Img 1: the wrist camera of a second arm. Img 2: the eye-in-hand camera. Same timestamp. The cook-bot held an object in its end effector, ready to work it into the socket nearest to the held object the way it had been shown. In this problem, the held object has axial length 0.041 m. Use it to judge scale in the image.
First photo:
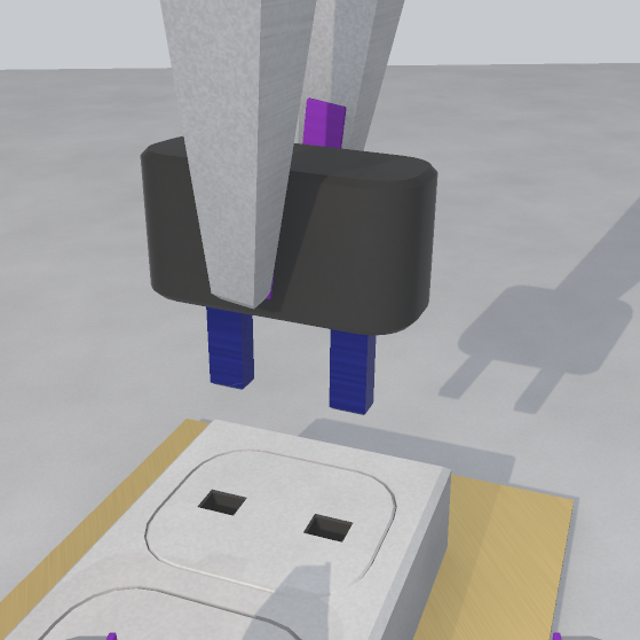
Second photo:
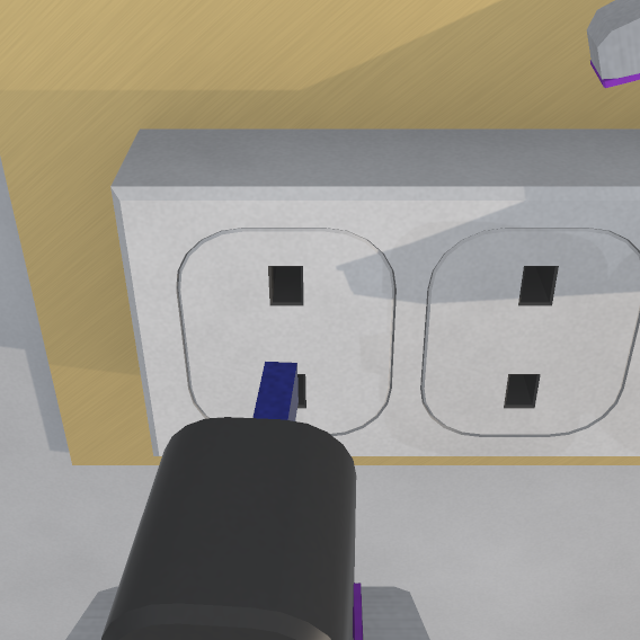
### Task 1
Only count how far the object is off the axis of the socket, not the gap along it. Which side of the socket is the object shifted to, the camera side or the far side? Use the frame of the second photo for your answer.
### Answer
The camera side, 5.5 mm.
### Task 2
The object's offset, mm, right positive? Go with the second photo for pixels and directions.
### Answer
0.6 mm
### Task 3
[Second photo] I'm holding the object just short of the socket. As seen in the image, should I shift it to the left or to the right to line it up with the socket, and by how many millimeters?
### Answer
To the left, 0.6 mm
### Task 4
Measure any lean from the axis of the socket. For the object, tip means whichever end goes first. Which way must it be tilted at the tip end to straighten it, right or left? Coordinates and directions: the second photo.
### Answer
left
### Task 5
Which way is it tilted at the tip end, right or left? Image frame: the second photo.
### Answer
right
